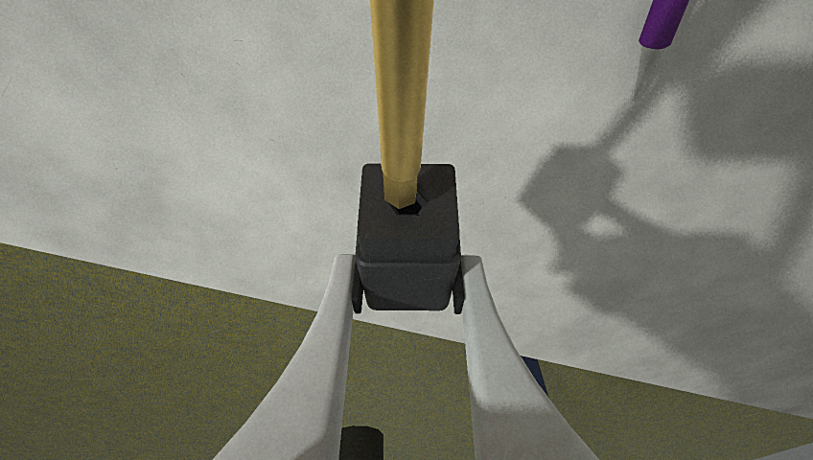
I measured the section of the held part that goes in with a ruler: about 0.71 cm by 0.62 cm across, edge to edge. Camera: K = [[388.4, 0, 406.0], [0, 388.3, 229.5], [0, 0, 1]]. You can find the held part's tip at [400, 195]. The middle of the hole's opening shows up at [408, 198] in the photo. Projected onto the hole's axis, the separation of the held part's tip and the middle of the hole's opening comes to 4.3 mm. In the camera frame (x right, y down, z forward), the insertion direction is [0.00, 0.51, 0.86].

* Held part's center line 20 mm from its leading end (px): [401, 127]
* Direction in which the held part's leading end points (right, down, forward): [-0.02, 0.45, 0.89]
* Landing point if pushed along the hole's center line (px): [401, 206]
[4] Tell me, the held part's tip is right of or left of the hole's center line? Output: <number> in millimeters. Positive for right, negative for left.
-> -2
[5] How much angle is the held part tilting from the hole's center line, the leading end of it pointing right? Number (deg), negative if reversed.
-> -1
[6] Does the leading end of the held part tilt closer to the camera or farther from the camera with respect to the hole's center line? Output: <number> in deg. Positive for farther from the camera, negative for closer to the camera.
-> 4
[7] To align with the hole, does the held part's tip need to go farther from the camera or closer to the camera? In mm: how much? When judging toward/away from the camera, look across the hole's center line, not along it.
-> 2 mm farther
